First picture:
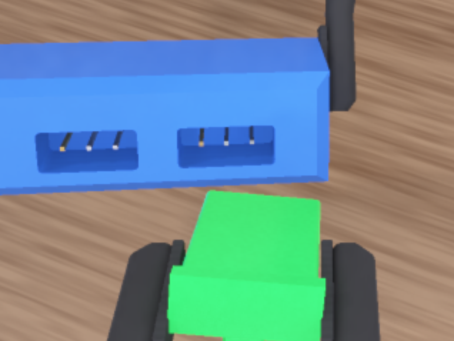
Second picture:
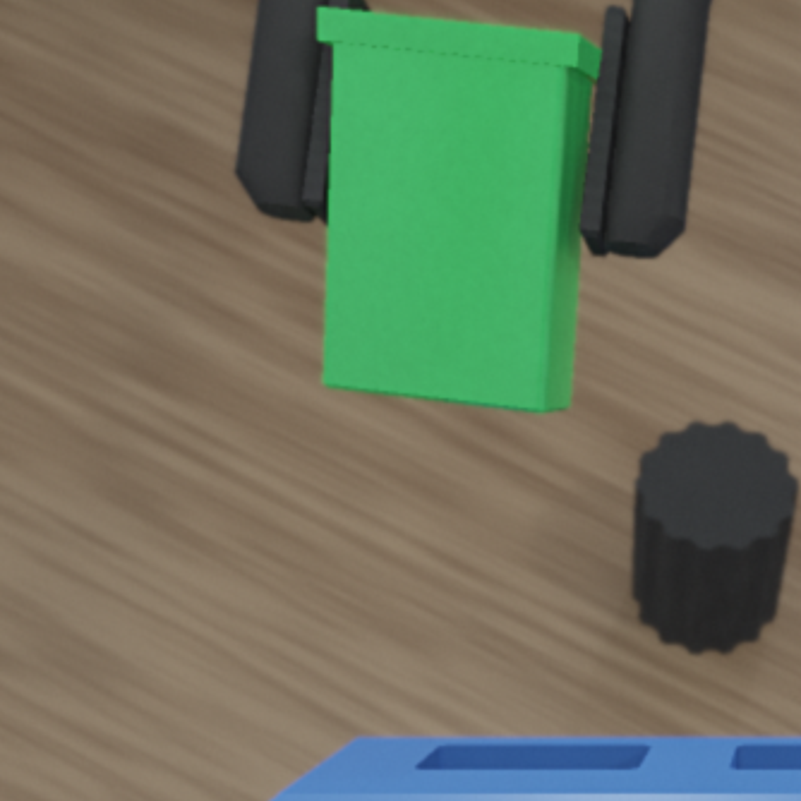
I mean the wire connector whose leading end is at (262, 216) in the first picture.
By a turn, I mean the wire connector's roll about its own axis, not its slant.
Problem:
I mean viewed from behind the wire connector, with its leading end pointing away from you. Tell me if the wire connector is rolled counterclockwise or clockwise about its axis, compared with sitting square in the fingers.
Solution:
Clockwise
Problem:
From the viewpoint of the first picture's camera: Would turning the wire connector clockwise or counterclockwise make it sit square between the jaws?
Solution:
Counterclockwise
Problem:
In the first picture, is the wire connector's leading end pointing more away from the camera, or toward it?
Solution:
Away
